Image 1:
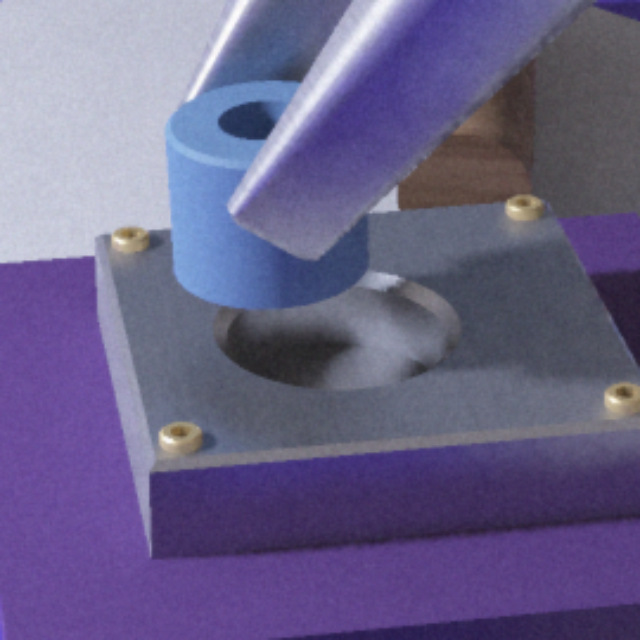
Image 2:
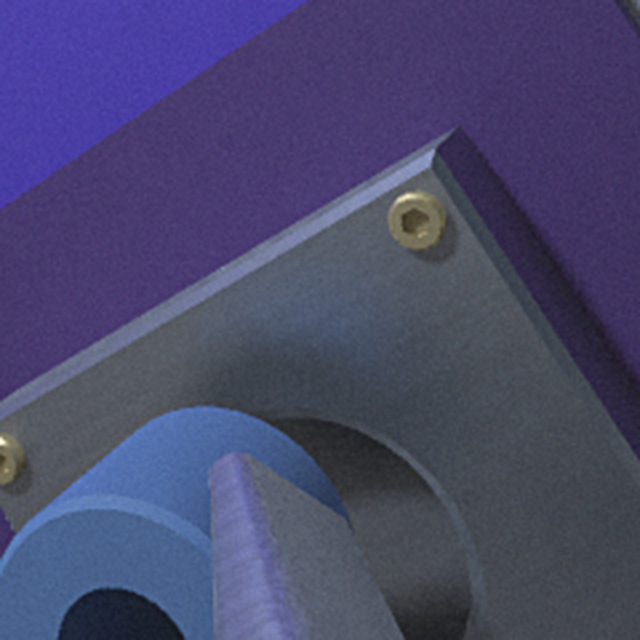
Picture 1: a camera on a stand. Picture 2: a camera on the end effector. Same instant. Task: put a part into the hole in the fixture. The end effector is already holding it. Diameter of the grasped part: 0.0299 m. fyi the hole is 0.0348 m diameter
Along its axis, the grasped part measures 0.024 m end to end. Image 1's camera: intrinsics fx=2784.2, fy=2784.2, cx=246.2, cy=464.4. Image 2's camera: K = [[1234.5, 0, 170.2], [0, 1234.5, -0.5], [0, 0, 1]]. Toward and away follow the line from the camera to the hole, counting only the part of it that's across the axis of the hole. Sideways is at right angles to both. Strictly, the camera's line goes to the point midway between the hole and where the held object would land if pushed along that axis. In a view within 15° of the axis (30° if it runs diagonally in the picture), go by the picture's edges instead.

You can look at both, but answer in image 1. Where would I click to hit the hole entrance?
(336, 327)

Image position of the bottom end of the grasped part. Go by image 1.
(271, 262)

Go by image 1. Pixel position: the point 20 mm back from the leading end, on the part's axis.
(265, 143)

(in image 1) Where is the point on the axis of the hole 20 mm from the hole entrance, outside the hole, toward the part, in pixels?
(337, 212)

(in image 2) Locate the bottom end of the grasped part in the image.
(223, 545)

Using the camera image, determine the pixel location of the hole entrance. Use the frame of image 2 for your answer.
(314, 572)

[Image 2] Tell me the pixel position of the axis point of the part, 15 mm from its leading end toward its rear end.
(166, 615)

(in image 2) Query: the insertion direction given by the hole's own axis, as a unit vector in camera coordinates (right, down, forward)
[0.39, -0.08, 0.92]

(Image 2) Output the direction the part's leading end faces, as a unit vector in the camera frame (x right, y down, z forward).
[0.41, -0.04, 0.91]

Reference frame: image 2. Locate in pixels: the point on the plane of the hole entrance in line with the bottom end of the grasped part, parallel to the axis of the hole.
(261, 493)

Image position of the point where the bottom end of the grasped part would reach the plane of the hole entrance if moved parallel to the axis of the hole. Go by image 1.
(272, 334)

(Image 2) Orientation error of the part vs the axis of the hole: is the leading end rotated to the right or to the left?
right

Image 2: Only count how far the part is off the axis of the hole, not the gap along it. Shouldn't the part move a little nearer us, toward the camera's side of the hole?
No

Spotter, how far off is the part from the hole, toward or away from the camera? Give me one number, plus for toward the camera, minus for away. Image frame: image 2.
+3.9 mm

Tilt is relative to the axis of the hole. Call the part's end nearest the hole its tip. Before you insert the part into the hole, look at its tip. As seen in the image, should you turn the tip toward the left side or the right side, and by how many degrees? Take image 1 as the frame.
The left side, 2.1 degrees

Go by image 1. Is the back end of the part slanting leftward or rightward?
It slants leftward.
